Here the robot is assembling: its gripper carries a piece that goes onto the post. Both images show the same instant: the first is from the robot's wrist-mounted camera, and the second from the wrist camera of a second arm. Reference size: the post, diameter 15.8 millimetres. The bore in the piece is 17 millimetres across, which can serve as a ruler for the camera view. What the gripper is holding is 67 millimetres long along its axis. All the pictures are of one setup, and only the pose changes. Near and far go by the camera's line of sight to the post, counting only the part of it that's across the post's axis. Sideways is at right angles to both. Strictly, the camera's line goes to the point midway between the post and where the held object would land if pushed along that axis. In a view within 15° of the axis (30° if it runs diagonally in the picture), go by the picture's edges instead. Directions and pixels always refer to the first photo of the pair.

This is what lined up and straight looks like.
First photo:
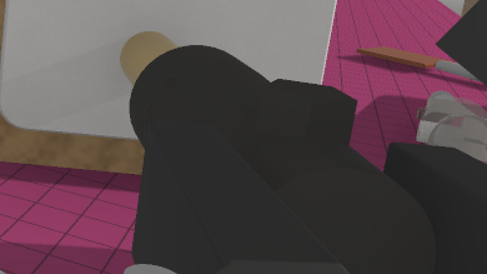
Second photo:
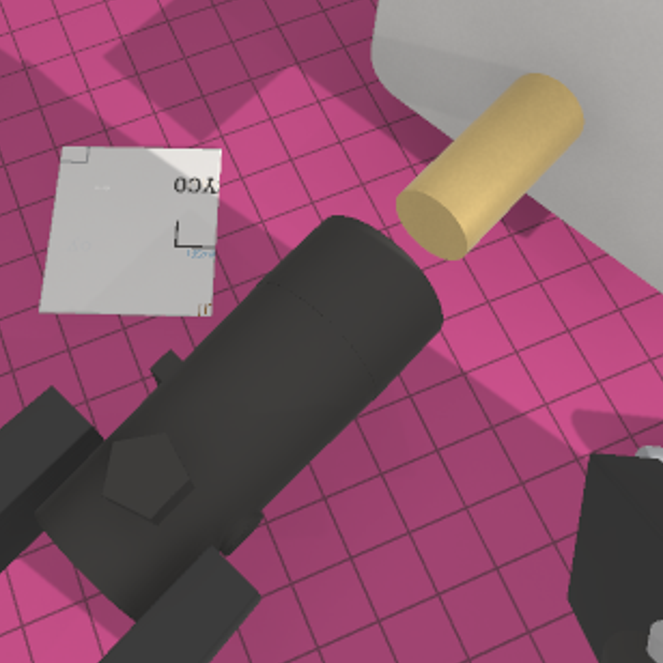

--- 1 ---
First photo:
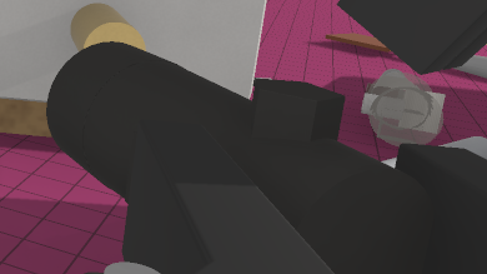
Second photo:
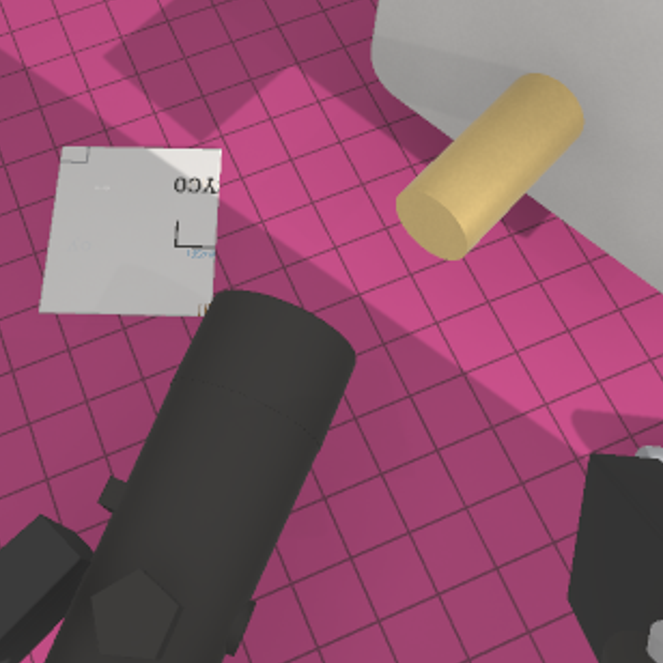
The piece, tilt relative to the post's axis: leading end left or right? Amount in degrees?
Left, 20°

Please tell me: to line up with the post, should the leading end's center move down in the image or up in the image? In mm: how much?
Up, 4.6 mm

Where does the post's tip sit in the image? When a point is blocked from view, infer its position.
(114, 52)

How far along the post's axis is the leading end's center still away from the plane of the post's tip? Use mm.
30.8 mm

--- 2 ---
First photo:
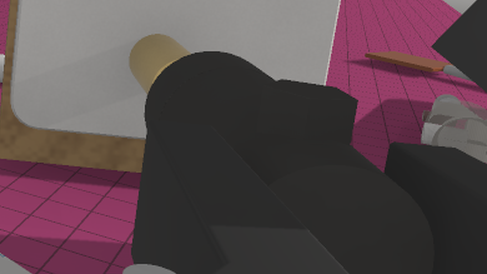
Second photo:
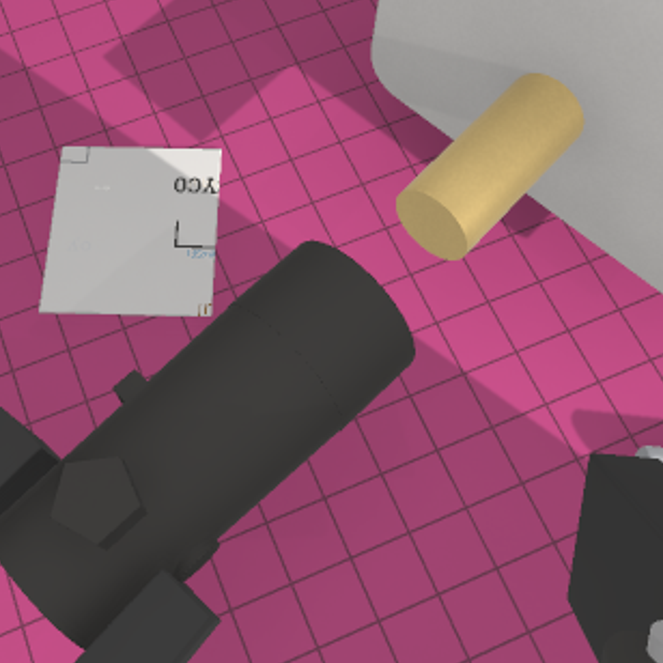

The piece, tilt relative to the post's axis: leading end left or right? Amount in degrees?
Right, 3°

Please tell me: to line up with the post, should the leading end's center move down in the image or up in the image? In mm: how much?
Down, 0.5 mm

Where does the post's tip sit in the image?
(184, 90)

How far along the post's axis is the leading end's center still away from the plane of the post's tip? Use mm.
20.6 mm

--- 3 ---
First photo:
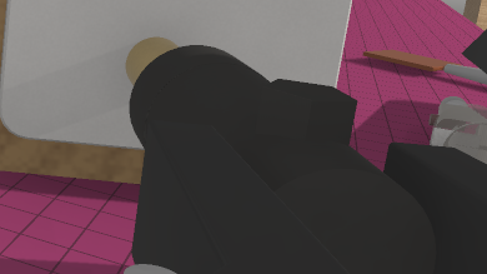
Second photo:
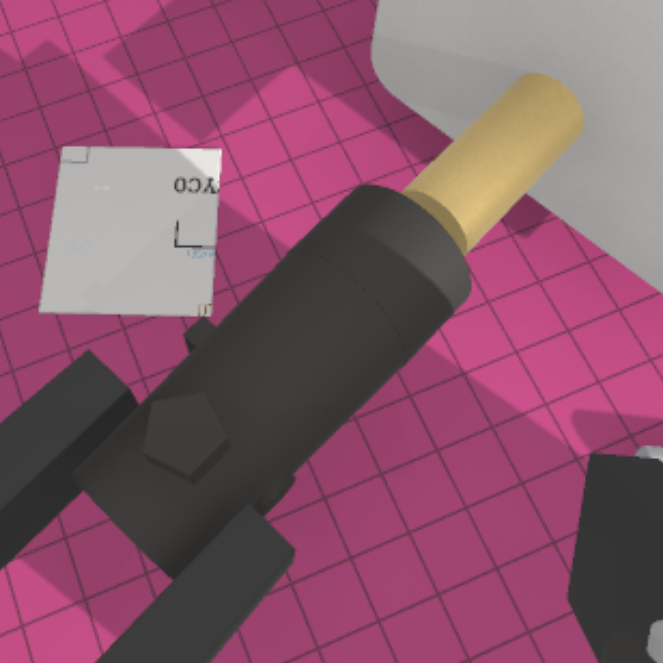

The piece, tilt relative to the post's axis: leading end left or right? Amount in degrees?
0°

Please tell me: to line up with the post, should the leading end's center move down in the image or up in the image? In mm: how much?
Down, 0.2 mm

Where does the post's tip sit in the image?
(187, 99)

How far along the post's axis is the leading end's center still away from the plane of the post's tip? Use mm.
5.9 mm

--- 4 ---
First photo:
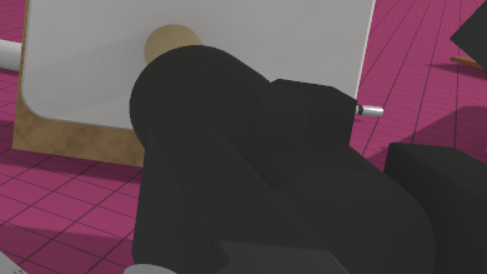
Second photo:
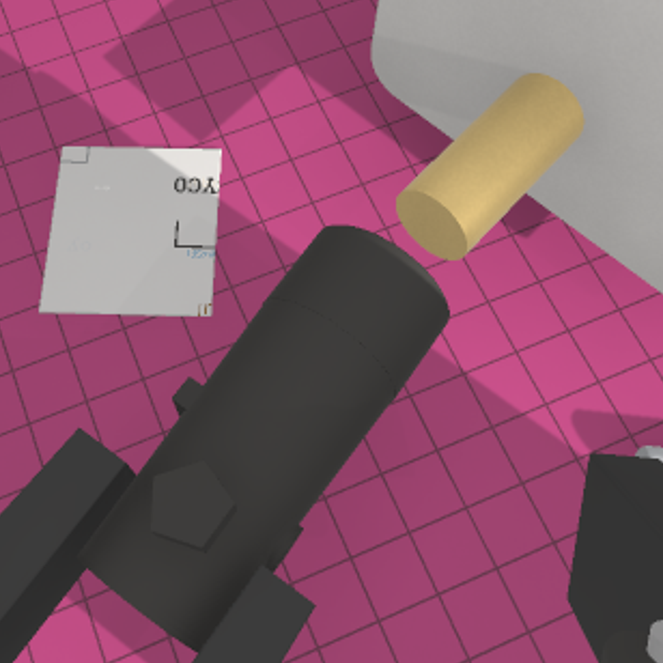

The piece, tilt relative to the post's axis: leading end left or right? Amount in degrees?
Left, 7°

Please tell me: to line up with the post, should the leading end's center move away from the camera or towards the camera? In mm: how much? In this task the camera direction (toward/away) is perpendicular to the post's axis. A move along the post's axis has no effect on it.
Towards, 2.0 mm

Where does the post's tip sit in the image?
(187, 81)

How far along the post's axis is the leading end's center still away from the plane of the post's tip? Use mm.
12.7 mm
